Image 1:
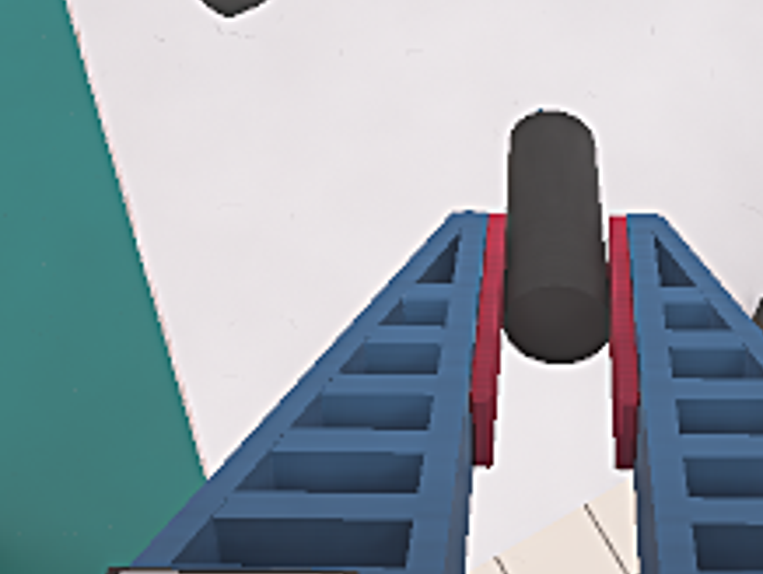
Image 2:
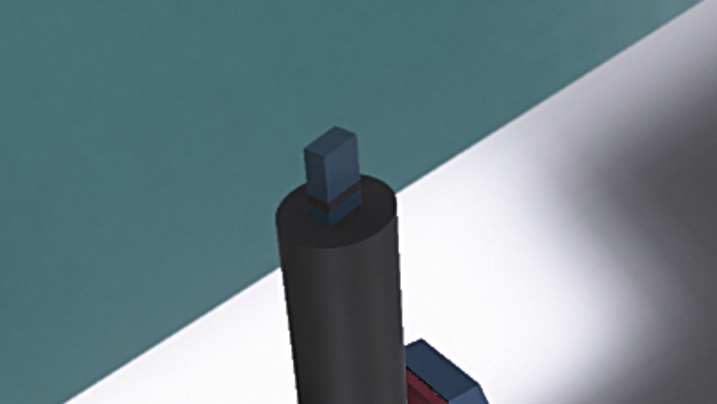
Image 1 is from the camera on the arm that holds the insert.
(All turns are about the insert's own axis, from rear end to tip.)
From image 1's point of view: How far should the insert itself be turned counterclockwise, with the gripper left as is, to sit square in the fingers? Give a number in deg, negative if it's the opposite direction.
13

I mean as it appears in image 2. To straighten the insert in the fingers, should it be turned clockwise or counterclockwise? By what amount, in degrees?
clockwise, 13 deg

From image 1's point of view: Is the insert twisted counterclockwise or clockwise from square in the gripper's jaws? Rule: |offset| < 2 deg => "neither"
clockwise

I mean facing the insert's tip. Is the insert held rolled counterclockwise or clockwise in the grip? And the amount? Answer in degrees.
counterclockwise, 13 deg
